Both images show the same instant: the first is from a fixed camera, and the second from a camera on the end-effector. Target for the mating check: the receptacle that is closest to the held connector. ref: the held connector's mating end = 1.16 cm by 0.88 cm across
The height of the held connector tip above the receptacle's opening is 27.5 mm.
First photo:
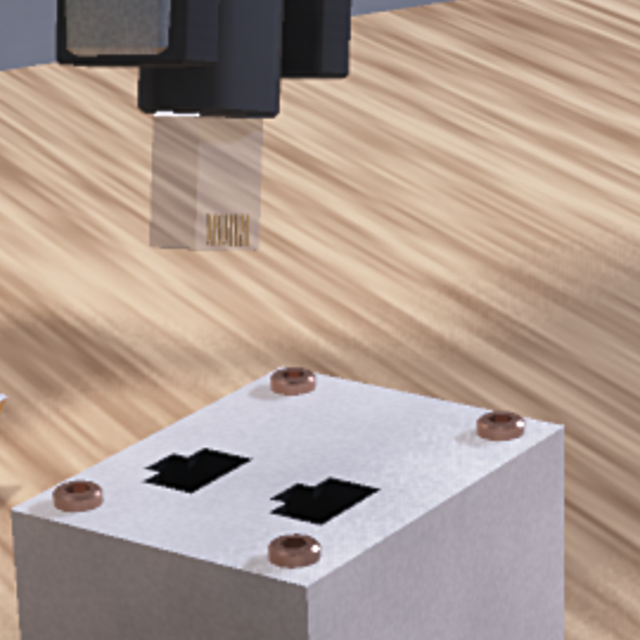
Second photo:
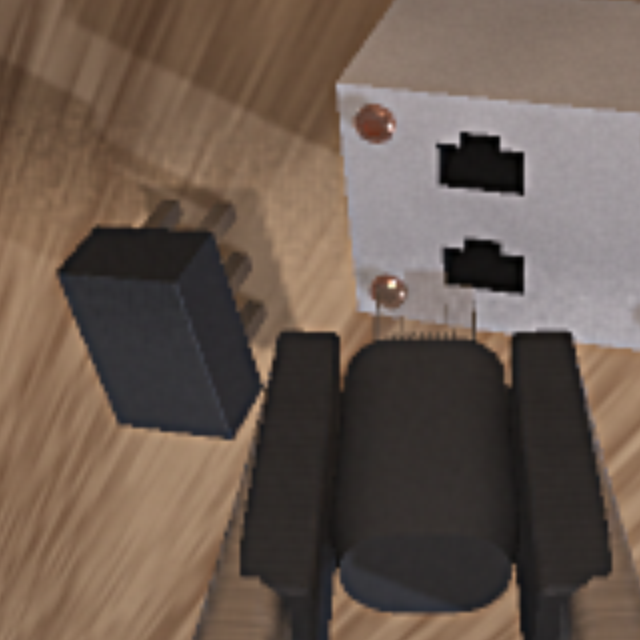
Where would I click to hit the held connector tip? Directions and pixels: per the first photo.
(204, 249)
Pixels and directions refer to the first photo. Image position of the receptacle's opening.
(198, 470)
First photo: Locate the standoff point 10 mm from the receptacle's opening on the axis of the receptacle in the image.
(194, 390)
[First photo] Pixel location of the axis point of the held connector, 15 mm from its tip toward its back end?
(208, 115)
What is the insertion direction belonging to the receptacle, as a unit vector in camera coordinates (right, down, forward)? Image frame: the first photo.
[0.04, 0.92, 0.38]
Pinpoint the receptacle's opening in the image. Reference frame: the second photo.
(480, 169)
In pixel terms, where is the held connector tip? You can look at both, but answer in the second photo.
(425, 307)
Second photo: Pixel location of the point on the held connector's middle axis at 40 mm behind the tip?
(425, 529)
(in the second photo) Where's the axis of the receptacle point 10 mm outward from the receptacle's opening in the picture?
(462, 210)
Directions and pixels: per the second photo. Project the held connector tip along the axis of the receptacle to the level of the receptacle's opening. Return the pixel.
(480, 184)
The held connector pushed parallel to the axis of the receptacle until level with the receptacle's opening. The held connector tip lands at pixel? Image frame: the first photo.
(215, 474)
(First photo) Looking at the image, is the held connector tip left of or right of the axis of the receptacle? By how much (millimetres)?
right, 2.0 mm
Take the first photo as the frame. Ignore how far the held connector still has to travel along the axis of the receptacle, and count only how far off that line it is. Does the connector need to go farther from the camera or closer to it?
Farther from the camera, by 1.7 mm.
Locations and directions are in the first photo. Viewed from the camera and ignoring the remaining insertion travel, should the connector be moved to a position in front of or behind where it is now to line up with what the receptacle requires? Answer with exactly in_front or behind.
behind
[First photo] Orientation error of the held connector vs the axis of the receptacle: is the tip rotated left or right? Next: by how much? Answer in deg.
left, 5°
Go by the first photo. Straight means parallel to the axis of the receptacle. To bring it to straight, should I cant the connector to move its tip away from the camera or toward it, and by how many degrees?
Tip away from the camera, 17°
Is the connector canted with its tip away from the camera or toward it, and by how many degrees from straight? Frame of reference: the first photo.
Tip toward the camera, 17°
